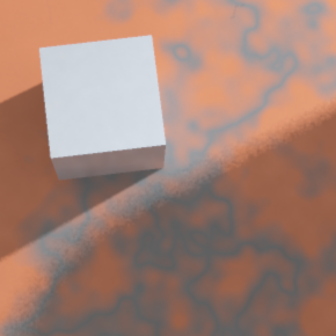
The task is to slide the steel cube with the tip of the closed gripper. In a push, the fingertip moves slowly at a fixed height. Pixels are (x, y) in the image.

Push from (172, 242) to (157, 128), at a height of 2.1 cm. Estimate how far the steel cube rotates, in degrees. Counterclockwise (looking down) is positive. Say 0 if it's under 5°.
17

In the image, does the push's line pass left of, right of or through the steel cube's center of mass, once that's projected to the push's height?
Right of it

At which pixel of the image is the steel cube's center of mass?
(103, 110)
